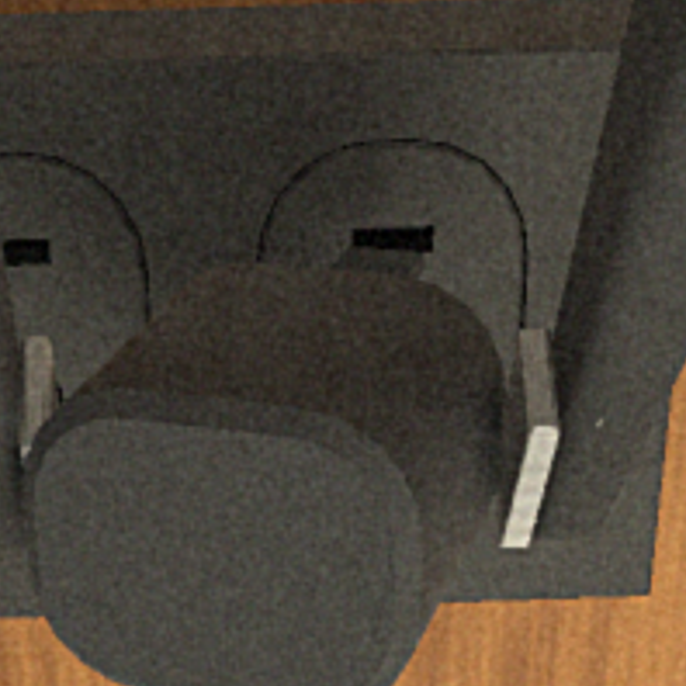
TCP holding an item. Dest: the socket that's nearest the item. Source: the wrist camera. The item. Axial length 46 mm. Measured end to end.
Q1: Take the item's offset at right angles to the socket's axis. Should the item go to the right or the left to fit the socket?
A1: It should go to the right.

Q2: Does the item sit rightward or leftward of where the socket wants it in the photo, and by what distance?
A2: Leftward, 0.9 mm

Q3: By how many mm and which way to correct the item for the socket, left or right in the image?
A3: 0.9 mm right

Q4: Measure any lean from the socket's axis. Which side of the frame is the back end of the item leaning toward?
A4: Left
